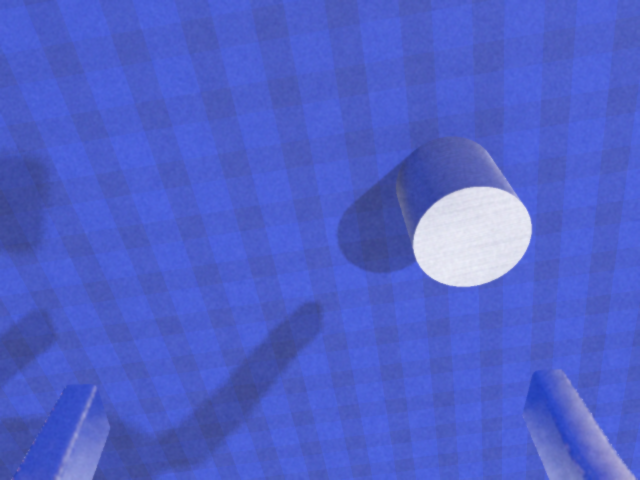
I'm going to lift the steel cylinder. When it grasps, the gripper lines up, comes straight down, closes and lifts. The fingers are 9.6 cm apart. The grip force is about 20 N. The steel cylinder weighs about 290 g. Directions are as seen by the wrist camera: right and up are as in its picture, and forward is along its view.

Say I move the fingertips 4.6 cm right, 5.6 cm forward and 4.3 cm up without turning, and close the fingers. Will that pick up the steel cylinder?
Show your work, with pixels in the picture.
Open fingertips: (312, 224) and (607, 216)
Their height above the table: 2.3 cm
Way in: clear.
The fingers overlap it by 1.5 cm from their tips.
Width at the pads: 3.4 cm
Once gripped, the pads press on it head-on.
Weight: about 290 g
Center of mass: (457, 208), 0.2 cm horizontally from the middle of where it's gripped
The pads can hold that.
Answer: Yes.
